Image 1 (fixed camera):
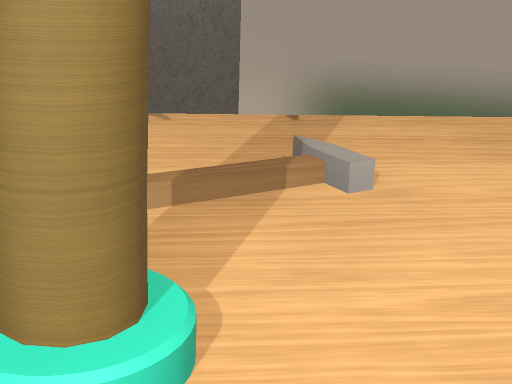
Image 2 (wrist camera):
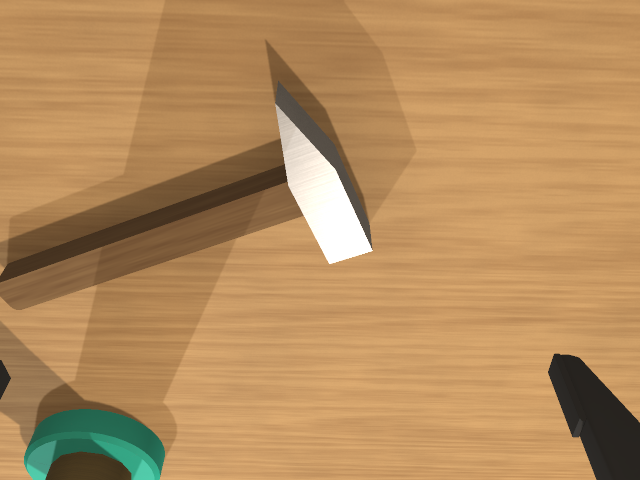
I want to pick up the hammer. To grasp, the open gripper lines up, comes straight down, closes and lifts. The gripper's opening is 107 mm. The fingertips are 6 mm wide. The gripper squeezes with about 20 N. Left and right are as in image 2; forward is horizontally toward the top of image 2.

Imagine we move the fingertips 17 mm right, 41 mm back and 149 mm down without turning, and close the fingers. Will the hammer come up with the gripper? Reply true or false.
true
